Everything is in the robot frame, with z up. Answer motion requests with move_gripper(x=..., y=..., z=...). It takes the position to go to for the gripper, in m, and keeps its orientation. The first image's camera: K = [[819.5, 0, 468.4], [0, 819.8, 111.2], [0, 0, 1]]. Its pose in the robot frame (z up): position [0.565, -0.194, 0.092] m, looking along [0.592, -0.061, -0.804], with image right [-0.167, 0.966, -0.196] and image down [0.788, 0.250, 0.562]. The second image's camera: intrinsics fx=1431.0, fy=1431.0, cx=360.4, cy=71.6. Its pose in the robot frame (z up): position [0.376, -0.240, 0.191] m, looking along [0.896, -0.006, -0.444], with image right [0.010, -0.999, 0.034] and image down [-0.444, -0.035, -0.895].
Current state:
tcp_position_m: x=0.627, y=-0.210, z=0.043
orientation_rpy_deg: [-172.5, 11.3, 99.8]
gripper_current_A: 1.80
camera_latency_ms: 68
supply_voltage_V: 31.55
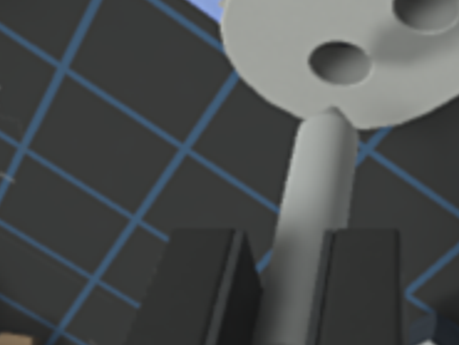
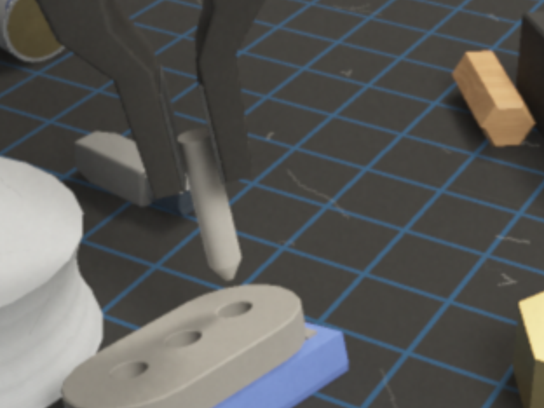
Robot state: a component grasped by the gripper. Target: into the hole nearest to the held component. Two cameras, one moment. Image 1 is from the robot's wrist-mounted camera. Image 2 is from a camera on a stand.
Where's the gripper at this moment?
x=0.627, y=-0.210, z=0.043
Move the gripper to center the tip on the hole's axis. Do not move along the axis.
move_gripper(x=0.626, y=-0.210, z=0.043)
